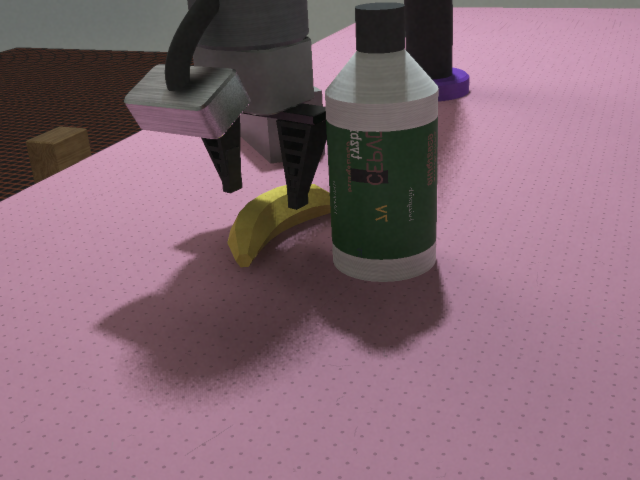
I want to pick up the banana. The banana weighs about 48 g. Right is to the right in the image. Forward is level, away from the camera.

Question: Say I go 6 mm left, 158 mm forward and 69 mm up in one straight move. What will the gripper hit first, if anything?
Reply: Nothing
